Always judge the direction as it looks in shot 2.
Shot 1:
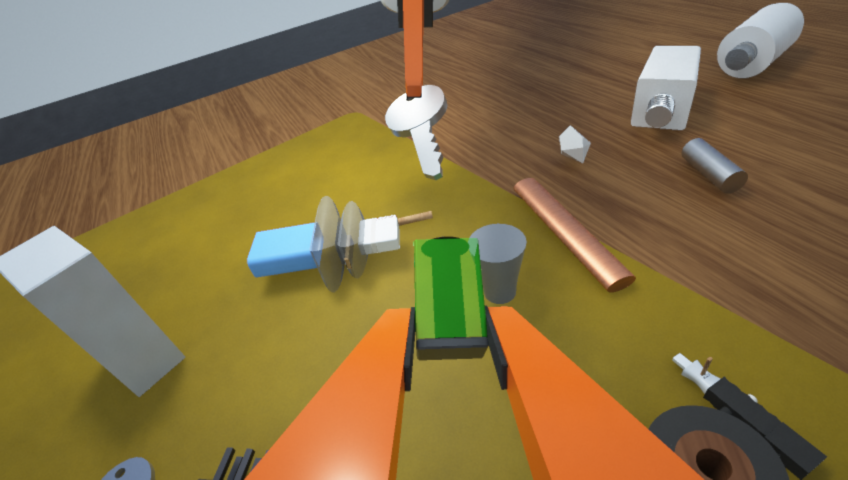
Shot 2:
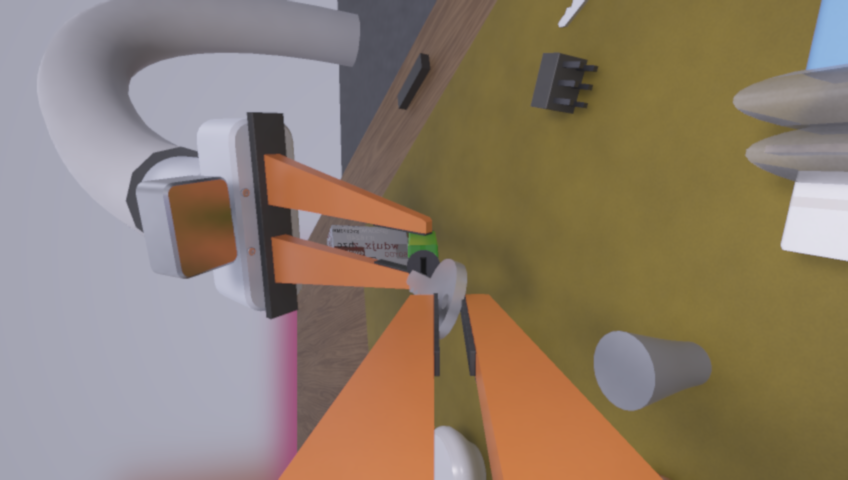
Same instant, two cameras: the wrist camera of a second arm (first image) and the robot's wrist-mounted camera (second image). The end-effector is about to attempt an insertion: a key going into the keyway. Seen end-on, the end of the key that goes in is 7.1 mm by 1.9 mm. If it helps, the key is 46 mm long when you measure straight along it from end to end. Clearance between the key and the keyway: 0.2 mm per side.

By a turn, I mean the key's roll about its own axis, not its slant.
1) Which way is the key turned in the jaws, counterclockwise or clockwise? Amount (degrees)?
21° clockwise
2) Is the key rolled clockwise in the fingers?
yes
